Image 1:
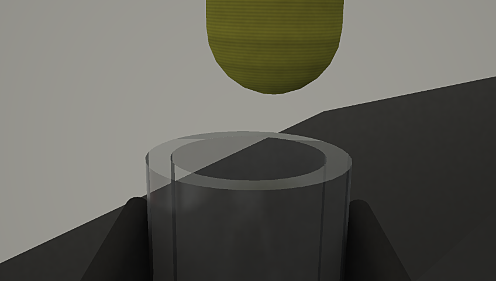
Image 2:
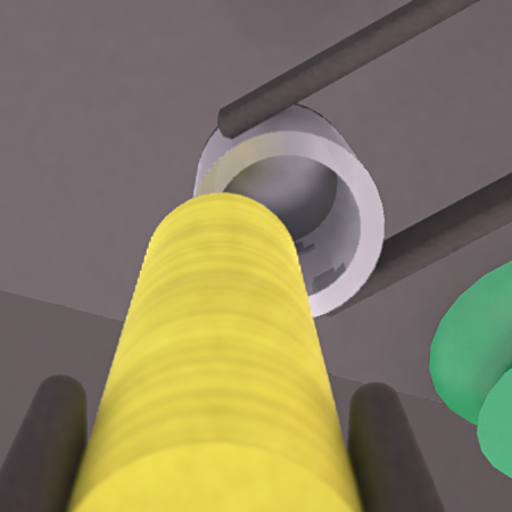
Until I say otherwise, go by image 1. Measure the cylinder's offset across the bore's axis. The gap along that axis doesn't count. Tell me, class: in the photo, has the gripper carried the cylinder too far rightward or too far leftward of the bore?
It has carried it too far rightward.
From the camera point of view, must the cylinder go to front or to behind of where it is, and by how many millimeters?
To front, 12 mm
